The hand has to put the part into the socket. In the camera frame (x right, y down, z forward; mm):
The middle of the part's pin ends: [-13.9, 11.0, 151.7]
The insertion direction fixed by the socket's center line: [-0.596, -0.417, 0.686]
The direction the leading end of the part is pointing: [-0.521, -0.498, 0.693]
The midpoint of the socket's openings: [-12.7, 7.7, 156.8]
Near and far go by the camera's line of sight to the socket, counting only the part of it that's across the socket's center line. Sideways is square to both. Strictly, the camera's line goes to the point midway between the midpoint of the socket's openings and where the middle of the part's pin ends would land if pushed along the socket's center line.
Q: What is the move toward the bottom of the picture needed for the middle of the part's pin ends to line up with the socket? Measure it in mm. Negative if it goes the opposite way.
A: -4

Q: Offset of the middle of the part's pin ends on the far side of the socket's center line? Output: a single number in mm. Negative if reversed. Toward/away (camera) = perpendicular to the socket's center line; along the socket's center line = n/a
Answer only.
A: -3

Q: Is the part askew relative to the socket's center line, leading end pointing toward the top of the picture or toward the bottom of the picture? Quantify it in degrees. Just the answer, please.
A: 6° up

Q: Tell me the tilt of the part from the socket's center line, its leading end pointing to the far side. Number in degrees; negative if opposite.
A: 0
